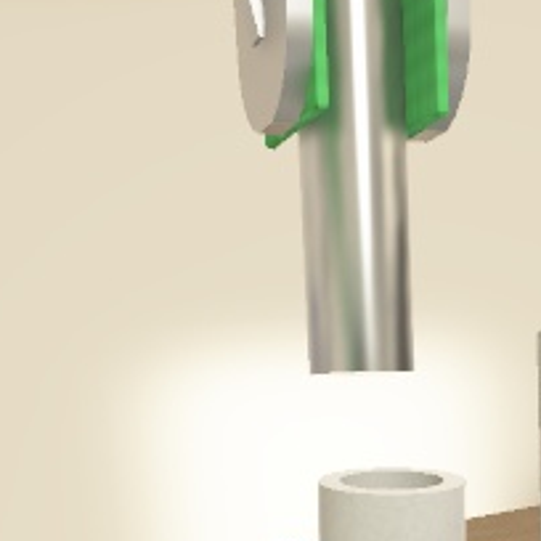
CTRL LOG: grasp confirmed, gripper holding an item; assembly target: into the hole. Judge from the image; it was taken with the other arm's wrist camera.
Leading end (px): [361, 373]
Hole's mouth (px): [391, 479]
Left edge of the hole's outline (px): [339, 480]
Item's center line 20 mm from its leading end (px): [353, 172]
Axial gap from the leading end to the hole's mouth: 12 mm
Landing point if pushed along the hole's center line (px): [362, 487]
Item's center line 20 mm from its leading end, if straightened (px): [360, 169]
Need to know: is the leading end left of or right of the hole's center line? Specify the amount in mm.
3 mm left
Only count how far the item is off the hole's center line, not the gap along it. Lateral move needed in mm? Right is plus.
3 mm
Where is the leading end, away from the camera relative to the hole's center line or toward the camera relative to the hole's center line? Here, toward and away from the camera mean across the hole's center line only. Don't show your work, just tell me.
Toward
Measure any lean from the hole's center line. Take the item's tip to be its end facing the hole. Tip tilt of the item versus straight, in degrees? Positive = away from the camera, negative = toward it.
-8°
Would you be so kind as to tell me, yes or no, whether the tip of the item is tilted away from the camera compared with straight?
No
